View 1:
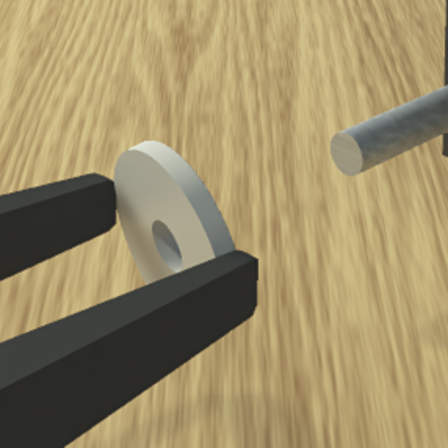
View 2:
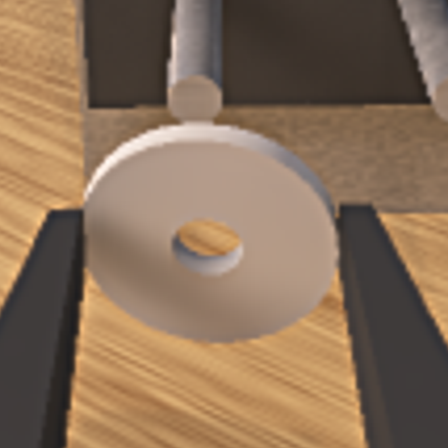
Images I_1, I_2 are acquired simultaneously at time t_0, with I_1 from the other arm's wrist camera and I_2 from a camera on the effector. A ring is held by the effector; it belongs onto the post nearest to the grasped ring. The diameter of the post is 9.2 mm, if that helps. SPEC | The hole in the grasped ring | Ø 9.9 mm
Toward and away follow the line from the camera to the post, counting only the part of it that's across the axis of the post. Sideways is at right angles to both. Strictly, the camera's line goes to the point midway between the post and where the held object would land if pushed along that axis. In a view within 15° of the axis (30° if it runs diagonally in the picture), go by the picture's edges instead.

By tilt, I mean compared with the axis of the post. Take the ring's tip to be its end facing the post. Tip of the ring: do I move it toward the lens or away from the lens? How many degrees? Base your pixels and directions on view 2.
Away from the lens, 9°
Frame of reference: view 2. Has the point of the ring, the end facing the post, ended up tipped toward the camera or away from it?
Toward the camera
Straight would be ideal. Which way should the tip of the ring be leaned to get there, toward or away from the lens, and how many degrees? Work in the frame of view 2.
Away from the lens, 9°
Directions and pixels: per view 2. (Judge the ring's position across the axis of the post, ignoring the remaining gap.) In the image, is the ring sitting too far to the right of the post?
Yes
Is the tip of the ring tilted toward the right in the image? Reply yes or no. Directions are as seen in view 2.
yes
